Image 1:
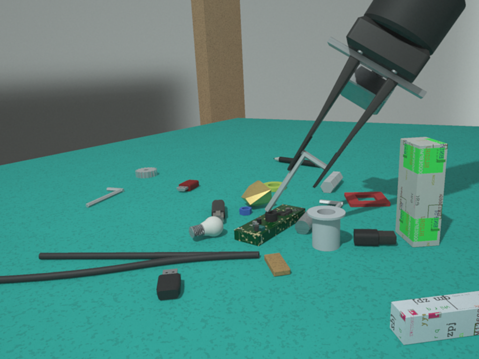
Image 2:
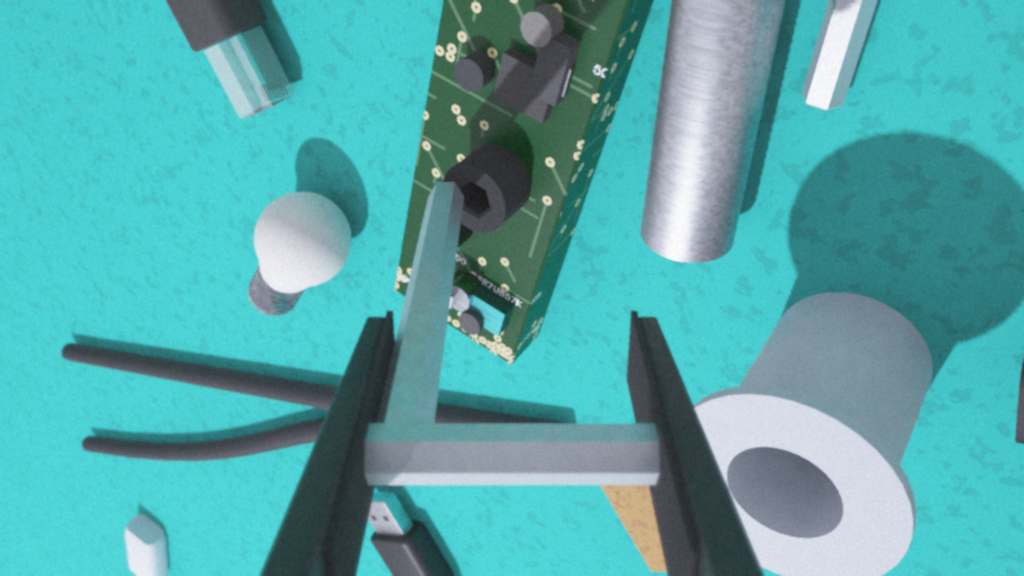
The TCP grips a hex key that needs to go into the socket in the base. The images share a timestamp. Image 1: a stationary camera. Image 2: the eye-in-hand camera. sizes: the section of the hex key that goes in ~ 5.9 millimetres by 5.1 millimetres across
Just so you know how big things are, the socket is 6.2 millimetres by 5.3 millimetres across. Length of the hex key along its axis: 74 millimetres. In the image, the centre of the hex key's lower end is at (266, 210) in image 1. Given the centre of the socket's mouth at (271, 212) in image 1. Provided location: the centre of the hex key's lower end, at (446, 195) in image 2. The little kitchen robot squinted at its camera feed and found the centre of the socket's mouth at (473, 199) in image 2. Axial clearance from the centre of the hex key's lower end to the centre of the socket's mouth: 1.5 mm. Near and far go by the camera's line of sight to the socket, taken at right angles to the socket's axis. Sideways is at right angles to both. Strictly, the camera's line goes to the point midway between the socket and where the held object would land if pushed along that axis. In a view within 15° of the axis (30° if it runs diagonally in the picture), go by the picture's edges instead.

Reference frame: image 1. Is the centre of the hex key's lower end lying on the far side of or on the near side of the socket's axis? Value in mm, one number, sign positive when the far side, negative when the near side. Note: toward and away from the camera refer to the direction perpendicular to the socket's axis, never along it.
1.5
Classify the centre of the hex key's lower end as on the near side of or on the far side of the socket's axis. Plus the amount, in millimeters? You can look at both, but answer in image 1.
1.5 mm to the far side
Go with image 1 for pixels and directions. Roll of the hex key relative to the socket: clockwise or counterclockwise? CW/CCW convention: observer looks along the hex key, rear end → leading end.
Counterclockwise
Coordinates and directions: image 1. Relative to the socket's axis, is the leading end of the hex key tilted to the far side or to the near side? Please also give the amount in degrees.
0 deg
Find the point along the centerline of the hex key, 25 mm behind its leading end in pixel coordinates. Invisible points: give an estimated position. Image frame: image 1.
(279, 191)
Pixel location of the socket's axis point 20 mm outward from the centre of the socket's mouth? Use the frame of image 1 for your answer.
(270, 194)
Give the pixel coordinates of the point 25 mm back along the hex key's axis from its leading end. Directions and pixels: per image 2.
(435, 258)
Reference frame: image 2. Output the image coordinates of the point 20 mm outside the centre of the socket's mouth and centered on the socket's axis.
(399, 259)
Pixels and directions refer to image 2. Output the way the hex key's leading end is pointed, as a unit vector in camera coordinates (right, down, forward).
[0.00, -0.44, 0.90]
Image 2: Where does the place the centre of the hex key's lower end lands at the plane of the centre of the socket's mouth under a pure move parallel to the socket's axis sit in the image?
(451, 191)
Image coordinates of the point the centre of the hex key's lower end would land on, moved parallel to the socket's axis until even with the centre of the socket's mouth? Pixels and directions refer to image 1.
(267, 212)
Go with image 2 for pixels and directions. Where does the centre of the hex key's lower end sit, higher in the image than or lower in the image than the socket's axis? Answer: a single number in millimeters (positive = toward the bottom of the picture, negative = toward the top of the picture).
-3.2
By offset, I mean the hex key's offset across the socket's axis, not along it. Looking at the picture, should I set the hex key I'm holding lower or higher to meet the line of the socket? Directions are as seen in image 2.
lower
